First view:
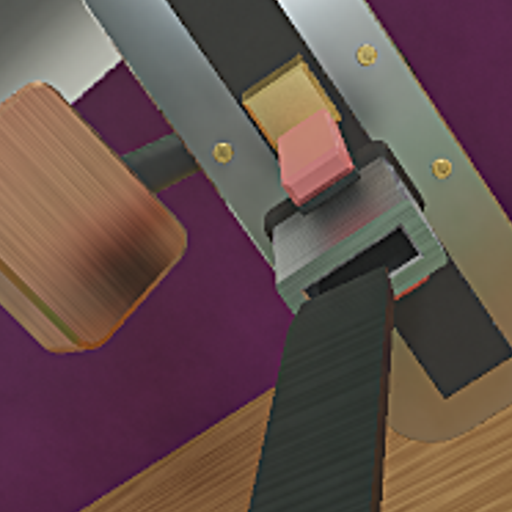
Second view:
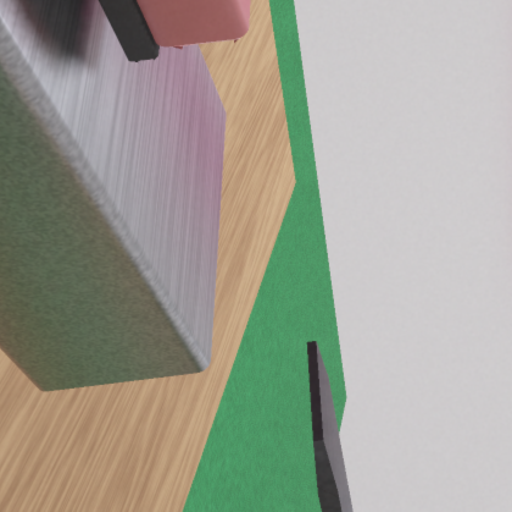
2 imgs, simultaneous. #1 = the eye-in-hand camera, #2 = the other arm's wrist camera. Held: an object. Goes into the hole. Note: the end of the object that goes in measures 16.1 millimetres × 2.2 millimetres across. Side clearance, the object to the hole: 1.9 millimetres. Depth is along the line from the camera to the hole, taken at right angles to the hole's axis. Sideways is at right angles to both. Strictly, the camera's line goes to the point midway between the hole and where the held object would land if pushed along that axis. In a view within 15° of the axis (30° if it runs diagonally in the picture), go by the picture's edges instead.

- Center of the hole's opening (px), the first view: (361, 273)
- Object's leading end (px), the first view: (344, 287)
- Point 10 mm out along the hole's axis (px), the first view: (367, 290)
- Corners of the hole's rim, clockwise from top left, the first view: (304, 291), (400, 227), (419, 255), (323, 318)
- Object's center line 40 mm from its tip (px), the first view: (322, 441)
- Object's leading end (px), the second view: (314, 388)
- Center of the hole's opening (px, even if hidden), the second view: (139, 236)
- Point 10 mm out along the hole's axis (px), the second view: (175, 296)
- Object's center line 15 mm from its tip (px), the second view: (330, 468)
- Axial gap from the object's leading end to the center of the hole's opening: 31.0 mm
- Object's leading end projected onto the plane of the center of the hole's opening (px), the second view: (242, 228)
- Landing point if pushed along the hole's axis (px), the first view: (331, 234)
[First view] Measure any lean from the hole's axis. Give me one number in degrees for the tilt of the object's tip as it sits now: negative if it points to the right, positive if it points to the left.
-10.3°
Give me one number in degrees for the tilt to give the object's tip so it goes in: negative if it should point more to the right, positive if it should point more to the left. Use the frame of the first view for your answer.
+10.3°
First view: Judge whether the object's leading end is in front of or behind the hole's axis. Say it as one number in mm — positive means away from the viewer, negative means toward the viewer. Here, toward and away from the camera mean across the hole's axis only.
-8.2
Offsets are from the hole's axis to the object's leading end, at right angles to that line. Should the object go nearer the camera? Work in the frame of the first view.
No
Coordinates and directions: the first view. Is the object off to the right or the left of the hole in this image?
The left
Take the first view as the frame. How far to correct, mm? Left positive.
-3.2 mm
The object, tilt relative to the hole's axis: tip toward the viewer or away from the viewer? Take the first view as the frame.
Toward
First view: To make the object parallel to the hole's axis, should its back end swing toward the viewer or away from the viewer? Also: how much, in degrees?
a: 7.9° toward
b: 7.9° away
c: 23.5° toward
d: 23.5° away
a
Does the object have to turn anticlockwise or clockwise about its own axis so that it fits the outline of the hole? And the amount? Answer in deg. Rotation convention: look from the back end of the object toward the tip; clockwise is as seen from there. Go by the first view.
Anticlockwise, 4.8°
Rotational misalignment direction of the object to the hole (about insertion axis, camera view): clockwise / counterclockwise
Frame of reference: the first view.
clockwise
